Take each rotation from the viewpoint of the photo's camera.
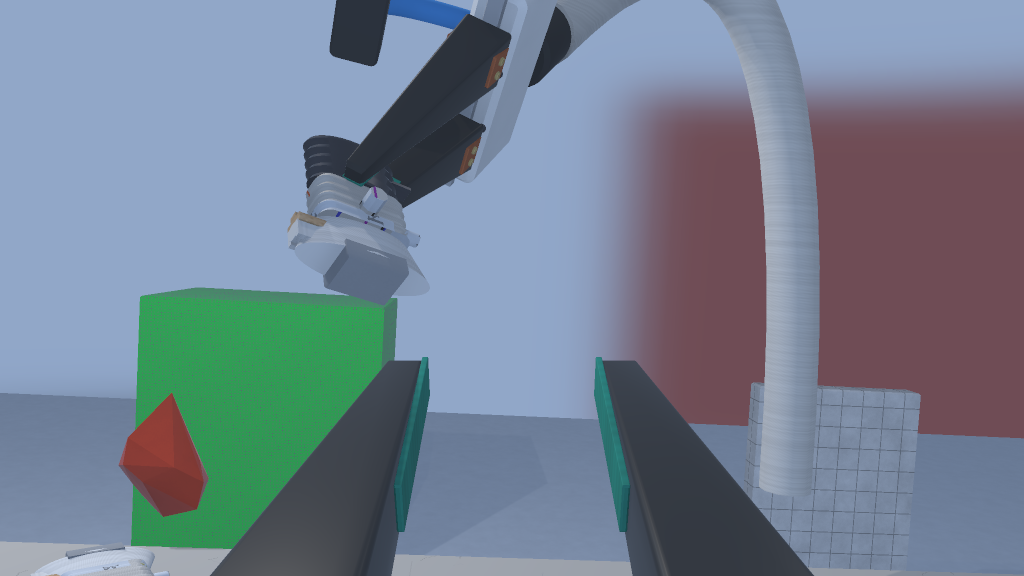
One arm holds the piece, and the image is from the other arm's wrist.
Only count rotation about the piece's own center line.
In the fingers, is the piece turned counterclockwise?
no

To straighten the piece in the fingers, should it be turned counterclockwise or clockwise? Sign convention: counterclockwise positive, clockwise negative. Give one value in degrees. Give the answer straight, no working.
+20
